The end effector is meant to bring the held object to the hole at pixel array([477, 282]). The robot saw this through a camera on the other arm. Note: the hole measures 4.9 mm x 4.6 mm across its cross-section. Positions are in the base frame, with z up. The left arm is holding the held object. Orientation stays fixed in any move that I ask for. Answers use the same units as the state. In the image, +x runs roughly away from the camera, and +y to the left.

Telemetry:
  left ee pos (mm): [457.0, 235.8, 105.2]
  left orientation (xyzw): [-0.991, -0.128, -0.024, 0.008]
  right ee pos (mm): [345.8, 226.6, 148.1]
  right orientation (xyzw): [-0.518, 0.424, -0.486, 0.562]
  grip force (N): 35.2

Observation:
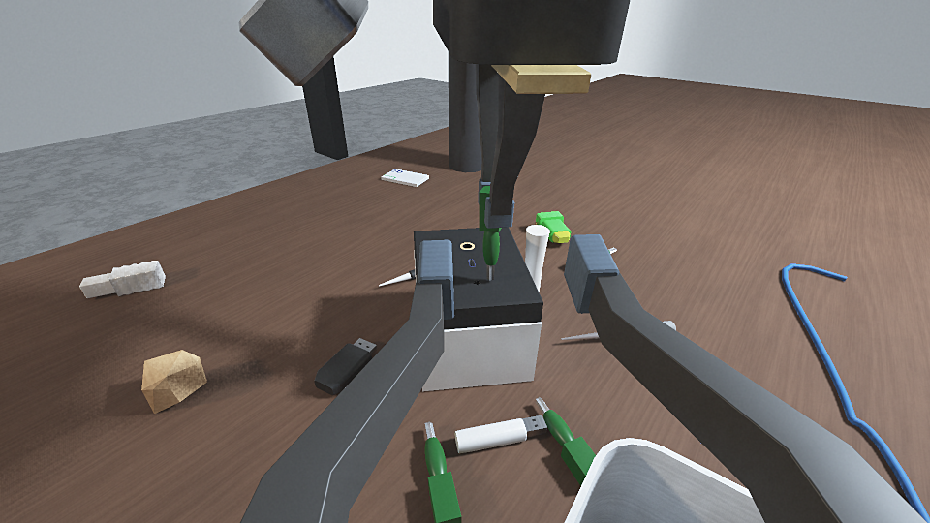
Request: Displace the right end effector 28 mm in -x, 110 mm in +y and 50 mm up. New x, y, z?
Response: [317.8, 336.6, 198.1]
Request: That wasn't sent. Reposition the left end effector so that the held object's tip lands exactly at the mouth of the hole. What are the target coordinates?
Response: [455.0, 243.5, 103.4]
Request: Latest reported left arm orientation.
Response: [-0.991, -0.128, -0.024, 0.008]
